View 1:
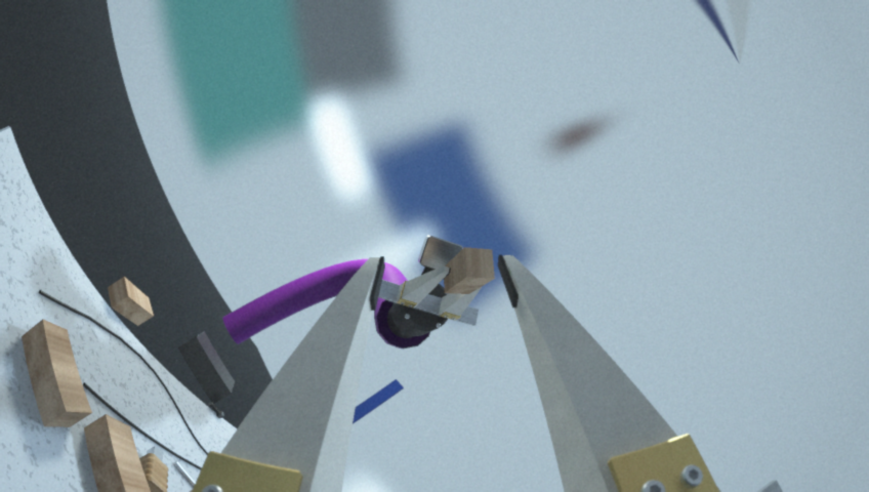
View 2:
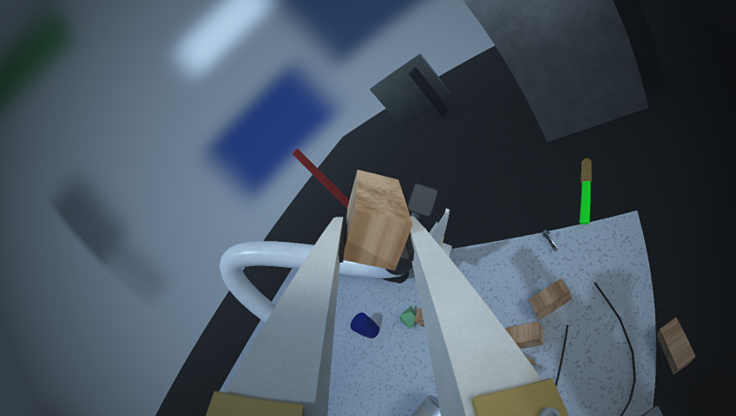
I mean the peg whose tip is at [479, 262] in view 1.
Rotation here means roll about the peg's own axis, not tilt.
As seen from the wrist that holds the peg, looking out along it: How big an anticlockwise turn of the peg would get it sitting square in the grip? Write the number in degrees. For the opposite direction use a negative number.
+15
